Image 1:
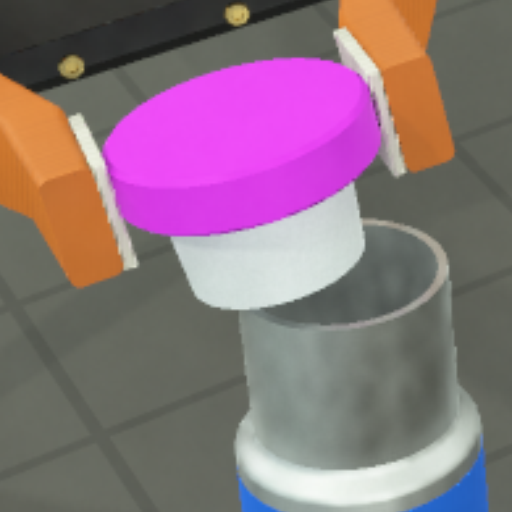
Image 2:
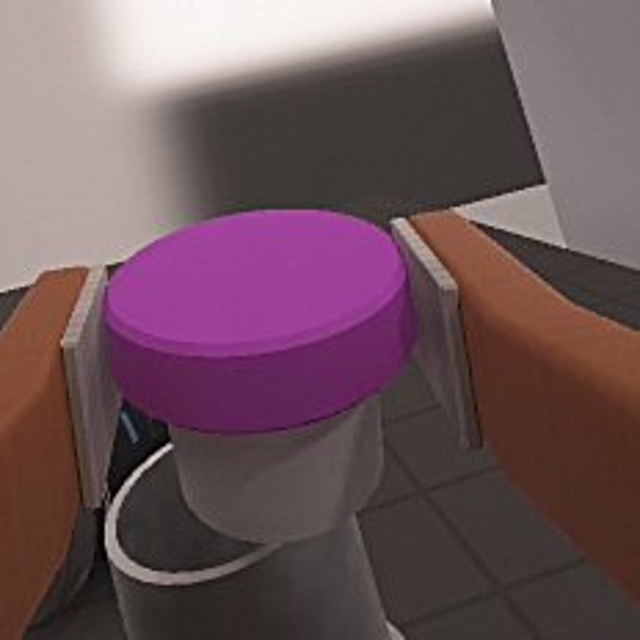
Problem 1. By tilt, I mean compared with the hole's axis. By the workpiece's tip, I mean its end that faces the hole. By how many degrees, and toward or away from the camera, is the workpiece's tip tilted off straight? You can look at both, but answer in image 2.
7.0 degrees, away from the camera.
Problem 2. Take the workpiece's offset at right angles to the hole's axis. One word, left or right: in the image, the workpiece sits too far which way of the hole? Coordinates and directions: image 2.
right
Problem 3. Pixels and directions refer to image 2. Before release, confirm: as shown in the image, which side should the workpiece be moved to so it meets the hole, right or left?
Left
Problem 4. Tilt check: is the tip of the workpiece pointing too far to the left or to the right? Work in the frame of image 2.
left
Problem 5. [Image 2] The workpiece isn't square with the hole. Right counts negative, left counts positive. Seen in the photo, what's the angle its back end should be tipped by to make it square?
7.2°
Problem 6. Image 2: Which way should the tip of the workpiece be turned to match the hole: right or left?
Right
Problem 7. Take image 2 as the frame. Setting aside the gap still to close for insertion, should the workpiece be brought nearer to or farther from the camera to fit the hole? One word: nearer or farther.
farther
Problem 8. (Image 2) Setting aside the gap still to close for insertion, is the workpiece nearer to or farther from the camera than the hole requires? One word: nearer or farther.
nearer
